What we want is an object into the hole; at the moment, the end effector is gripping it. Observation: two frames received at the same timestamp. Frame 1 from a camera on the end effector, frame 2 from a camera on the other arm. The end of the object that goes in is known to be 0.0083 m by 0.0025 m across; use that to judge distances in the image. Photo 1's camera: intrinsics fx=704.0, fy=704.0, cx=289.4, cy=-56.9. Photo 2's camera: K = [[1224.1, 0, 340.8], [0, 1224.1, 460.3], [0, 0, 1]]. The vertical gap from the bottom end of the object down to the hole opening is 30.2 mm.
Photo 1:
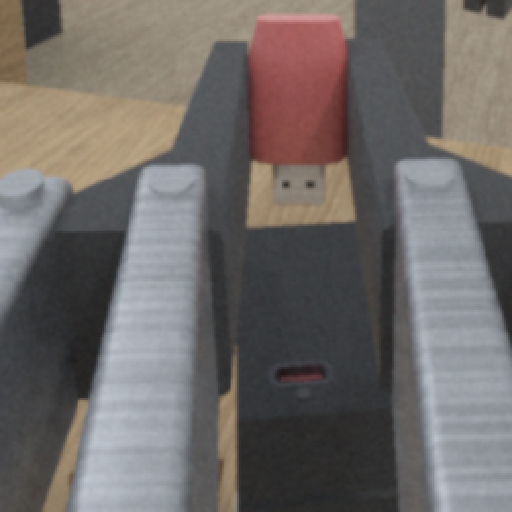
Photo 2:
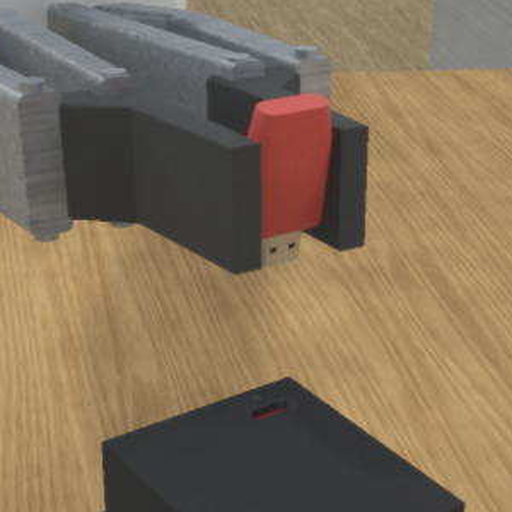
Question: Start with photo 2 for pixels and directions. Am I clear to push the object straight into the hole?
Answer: Not yet. Tilt the object's top 3° left and 6° away from the camera, pivoting on its lower end. Roll it 4° counterclockwise, as seen from its top. Then guide it straight in.
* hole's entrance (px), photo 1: [300, 373]
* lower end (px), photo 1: [298, 202]
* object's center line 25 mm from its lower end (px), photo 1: [298, 40]
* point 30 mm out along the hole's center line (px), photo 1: [298, 203]
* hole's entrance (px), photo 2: [270, 410]
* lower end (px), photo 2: [276, 261]
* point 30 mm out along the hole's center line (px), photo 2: [276, 262]
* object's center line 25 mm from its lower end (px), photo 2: [290, 125]
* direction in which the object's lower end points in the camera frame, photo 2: [-0.12, 0.75, 0.65]
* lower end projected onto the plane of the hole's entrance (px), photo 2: [270, 410]
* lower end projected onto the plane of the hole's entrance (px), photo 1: [300, 373]
